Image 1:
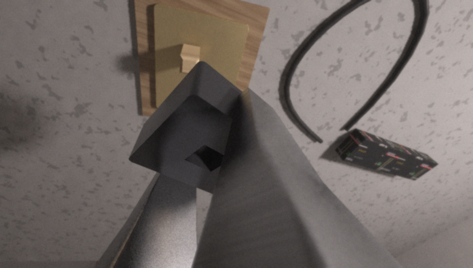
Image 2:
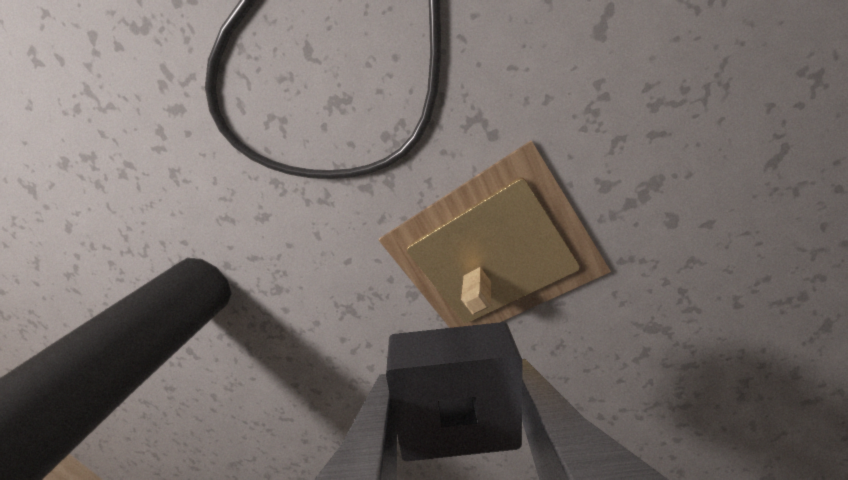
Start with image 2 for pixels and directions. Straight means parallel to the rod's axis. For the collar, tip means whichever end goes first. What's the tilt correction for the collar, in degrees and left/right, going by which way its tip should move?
11° right

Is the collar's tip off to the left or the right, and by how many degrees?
The left, 11°

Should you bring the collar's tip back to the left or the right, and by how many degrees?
The right, 11°

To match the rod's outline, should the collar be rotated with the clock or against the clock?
against

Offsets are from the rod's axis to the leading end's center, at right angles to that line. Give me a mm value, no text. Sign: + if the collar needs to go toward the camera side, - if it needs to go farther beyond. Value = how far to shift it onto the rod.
-12

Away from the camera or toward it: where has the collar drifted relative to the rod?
Toward it

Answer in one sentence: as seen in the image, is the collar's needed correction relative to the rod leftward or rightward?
Its needed correction is rightward.

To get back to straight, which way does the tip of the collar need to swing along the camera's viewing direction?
Toward the camera

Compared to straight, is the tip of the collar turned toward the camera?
No
